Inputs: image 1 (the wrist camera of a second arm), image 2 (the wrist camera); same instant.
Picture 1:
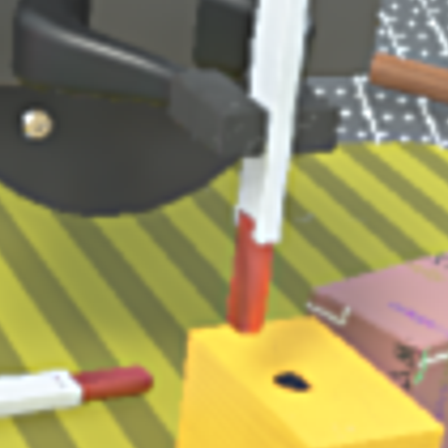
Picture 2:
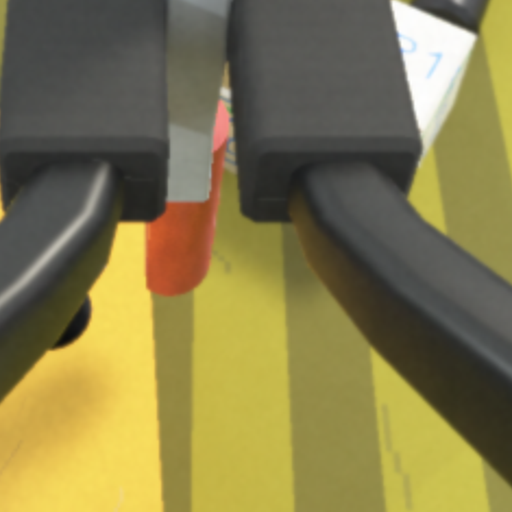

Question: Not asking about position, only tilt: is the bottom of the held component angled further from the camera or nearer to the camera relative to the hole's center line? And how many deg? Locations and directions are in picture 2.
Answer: Further, 1 degree
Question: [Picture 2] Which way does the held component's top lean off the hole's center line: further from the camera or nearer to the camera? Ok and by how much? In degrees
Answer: Nearer, 1 degree
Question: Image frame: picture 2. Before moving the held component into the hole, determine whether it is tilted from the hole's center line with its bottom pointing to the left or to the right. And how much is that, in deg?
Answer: 0 degrees
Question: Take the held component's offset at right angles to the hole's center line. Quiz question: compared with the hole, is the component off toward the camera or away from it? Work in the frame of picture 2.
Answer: Toward it
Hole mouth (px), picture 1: [294, 381]
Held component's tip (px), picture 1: [245, 328]
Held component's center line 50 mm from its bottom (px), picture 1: [280, 24]
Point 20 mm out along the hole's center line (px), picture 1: [310, 273]
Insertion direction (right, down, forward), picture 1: [-0.12, 0.83, 0.55]
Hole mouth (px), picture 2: [49, 309]
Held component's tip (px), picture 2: [167, 267]
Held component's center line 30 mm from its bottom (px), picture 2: [188, 27]
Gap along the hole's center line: 10 mm
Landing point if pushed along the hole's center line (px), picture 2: [163, 327]
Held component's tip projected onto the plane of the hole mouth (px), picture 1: [238, 383]
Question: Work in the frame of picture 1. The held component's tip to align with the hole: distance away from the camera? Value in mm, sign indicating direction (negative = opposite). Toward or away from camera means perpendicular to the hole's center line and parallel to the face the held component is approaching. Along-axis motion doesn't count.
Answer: 4
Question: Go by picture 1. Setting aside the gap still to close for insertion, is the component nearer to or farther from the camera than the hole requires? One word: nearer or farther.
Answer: nearer
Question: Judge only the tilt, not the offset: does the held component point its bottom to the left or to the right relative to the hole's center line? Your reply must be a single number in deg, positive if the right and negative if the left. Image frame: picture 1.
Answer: 1
